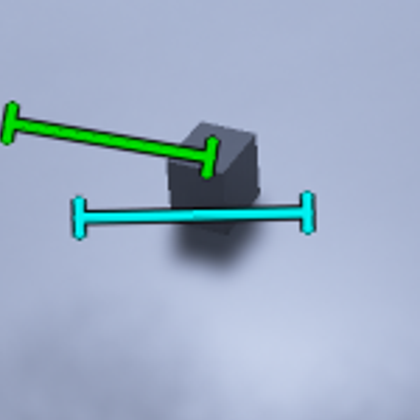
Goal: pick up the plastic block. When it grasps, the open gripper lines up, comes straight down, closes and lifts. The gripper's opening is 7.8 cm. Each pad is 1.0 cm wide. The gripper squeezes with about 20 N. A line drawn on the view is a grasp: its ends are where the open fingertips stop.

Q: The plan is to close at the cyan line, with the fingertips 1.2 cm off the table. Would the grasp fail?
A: Yes.
